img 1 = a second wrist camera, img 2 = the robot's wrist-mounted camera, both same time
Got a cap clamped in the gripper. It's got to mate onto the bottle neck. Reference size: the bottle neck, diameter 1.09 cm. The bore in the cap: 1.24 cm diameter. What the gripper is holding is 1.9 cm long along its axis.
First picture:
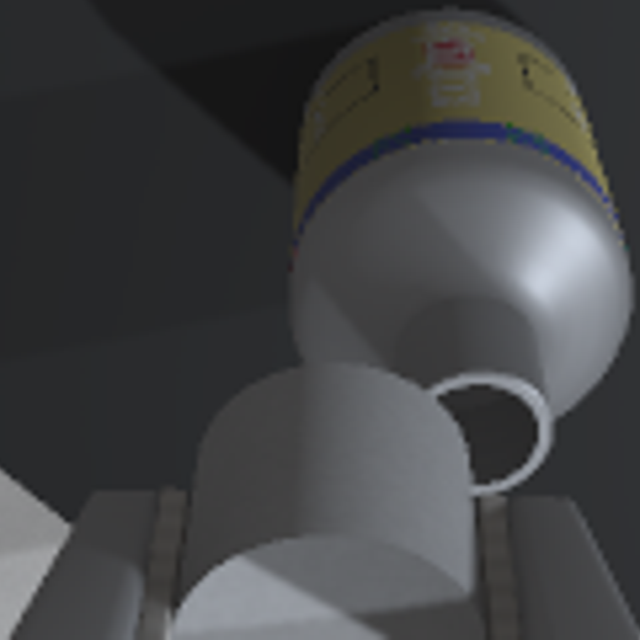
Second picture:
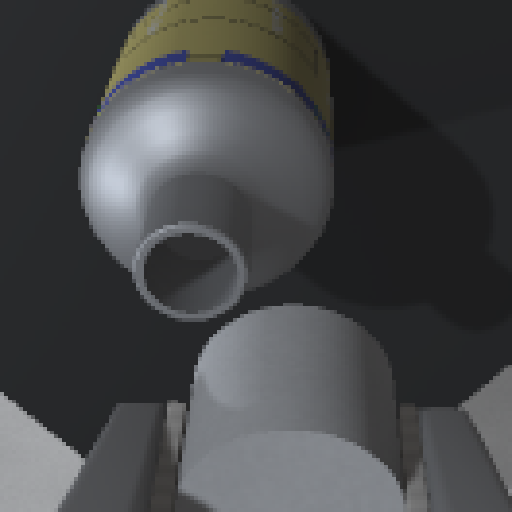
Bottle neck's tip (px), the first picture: (475, 436)
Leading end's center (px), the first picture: (333, 472)
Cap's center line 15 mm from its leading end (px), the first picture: (329, 609)
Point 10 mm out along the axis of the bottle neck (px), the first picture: (483, 513)
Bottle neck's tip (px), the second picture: (190, 274)
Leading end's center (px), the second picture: (293, 384)
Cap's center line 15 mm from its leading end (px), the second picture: (290, 484)
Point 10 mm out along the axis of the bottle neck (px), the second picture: (181, 326)
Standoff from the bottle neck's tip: 12 mm
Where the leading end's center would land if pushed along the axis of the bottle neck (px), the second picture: (294, 318)
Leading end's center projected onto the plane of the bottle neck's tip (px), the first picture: (335, 380)
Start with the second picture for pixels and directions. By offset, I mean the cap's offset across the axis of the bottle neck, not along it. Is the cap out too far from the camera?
Yes
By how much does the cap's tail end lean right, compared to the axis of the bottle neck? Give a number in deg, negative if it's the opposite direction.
0.0
